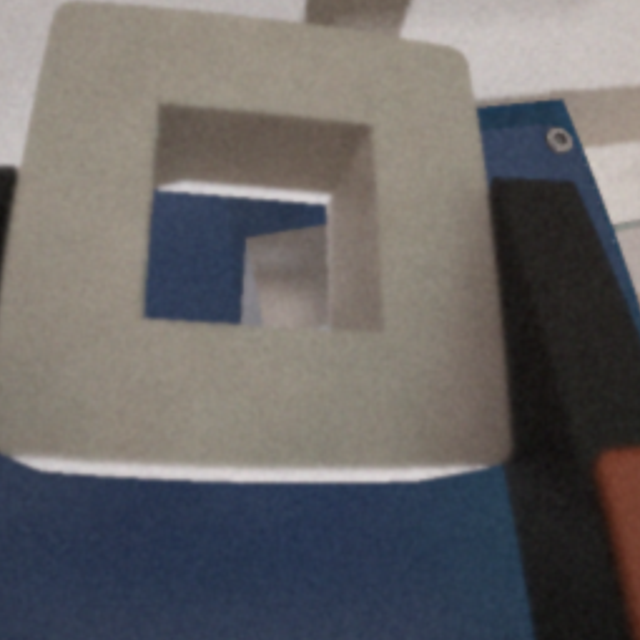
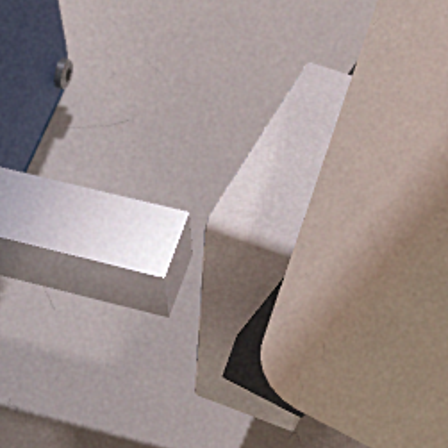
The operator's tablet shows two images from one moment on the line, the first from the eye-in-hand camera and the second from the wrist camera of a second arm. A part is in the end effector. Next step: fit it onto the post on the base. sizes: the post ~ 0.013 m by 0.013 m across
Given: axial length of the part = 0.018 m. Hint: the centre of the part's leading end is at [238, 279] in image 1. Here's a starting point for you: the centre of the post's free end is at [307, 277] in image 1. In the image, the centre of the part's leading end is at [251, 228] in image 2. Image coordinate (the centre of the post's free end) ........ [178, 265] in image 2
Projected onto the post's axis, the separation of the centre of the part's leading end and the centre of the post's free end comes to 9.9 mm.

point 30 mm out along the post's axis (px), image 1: [344, 164]
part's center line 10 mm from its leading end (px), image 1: [252, 245]
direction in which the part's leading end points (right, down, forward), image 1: [-0.21, 0.37, 0.90]
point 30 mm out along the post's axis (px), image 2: [354, 308]
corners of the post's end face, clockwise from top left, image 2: [189, 212], [192, 254], [168, 317], [164, 277]
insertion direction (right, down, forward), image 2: [-0.96, -0.23, 0.13]
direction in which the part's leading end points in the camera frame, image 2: [-0.93, -0.32, 0.20]
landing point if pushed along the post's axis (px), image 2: [195, 214]
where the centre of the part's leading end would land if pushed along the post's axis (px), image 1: [237, 305]
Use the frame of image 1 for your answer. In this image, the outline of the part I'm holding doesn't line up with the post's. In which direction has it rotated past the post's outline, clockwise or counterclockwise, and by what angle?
Clockwise, 12°.
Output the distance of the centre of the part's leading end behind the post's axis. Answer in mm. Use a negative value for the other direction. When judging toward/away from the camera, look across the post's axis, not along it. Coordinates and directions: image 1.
-5.3
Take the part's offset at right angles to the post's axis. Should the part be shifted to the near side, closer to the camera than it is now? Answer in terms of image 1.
No
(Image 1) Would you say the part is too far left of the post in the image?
Yes
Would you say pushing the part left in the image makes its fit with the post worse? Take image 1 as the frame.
Yes
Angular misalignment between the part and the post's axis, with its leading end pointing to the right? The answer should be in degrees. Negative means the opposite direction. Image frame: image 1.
-6
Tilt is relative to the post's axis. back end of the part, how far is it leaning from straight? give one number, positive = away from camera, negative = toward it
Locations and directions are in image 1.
+2°
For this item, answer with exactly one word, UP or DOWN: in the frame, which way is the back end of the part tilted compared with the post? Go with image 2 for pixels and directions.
DOWN
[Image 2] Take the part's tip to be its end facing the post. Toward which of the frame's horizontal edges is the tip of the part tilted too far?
Toward the top edge
